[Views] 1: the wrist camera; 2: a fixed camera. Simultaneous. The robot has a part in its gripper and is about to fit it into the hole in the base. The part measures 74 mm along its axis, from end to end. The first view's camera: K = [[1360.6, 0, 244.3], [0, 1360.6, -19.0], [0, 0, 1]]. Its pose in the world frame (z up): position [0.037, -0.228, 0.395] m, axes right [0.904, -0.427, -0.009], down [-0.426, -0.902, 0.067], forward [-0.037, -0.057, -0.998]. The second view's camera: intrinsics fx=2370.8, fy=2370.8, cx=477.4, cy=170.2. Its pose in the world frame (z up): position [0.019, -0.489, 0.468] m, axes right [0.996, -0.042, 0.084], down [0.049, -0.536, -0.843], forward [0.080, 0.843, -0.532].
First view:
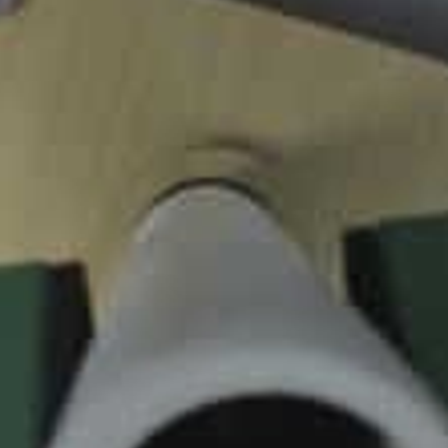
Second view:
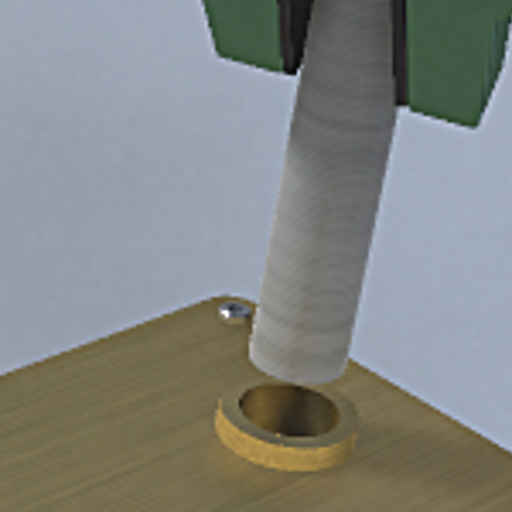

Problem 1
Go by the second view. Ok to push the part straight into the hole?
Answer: Yes. It's lined up and straight, so push it straight in.
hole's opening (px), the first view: (209, 253)
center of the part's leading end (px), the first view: (207, 264)
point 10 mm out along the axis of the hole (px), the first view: (211, 266)
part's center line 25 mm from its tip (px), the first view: (215, 308)
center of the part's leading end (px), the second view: (297, 358)
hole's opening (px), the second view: (289, 409)
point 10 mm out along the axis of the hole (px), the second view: (302, 340)
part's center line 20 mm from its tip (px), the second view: (325, 215)
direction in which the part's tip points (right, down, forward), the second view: [-0.20, 0.89, 0.41]
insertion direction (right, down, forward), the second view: [-0.19, 0.89, 0.41]
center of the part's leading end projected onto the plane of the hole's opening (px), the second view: (287, 409)
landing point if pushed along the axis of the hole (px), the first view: (206, 255)
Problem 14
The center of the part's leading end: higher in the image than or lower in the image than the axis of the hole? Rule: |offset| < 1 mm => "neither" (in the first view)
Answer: neither
